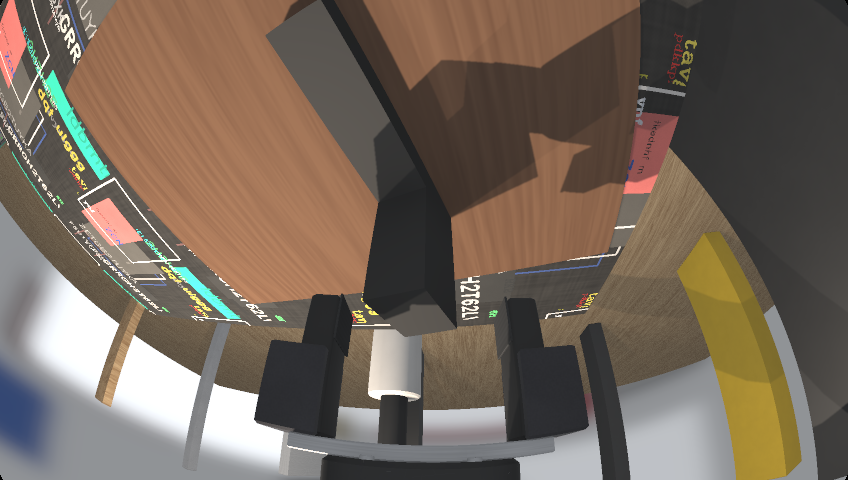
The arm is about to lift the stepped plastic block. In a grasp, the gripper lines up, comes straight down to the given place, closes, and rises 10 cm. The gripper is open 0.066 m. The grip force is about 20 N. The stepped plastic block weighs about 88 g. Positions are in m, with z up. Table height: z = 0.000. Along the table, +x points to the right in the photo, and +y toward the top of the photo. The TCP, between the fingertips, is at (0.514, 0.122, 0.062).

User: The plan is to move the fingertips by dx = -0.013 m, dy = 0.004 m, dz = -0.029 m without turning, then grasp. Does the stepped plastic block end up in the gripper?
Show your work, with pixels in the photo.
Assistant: Open fingertips: (331, 249) and (465, 252)
Their height above the table: 0.033 m
Way in: clear.
The fingers overlap it by 0.036 m from their tips.
Width at the pads: 0.033 m
Once gripped, the pads press on it head-on.
Weight: about 88 g
Center of mass: (396, 204), 0.026 m horizontally from the middle of where it's gripped
The pads can hold that.
Answer: Yes
